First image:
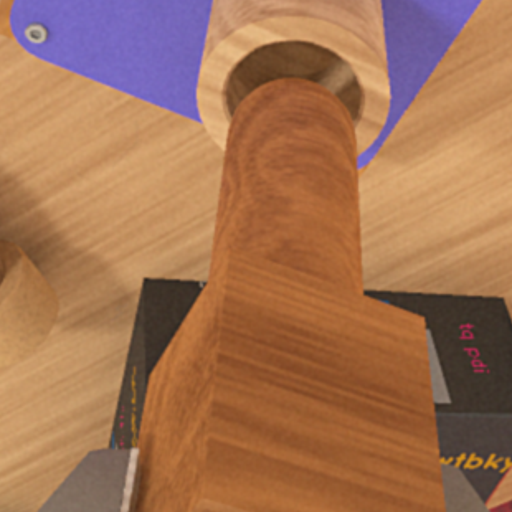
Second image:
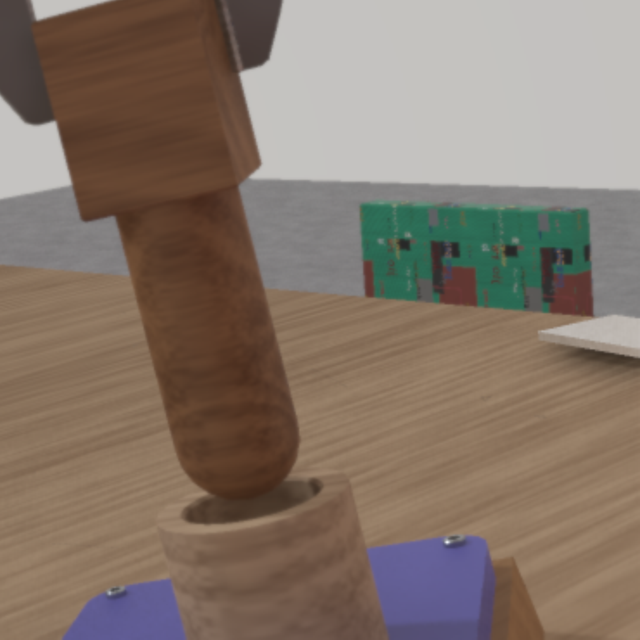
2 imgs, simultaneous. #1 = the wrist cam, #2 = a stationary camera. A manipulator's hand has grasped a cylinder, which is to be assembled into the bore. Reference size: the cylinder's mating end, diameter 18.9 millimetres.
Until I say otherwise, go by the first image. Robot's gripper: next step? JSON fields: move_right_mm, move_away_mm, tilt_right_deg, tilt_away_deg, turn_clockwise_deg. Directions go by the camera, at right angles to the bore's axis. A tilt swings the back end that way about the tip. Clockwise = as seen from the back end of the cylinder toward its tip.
{"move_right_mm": 0.0, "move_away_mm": -0.5, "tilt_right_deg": 0, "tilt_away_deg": 0, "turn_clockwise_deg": 0}
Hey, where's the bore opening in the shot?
(293, 100)
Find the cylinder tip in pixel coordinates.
(293, 106)
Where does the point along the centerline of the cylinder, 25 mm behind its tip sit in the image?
(288, 214)
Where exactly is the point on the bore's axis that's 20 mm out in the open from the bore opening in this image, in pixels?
(289, 183)
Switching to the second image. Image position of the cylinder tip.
(251, 495)
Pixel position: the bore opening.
(251, 499)
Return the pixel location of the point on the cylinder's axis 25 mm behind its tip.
(211, 337)
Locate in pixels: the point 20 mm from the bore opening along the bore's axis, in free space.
(219, 373)
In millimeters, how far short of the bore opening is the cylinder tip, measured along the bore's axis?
0.7 mm
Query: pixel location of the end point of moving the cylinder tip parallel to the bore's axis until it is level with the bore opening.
(252, 500)
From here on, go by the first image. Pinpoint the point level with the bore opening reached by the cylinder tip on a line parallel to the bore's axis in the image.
(293, 103)
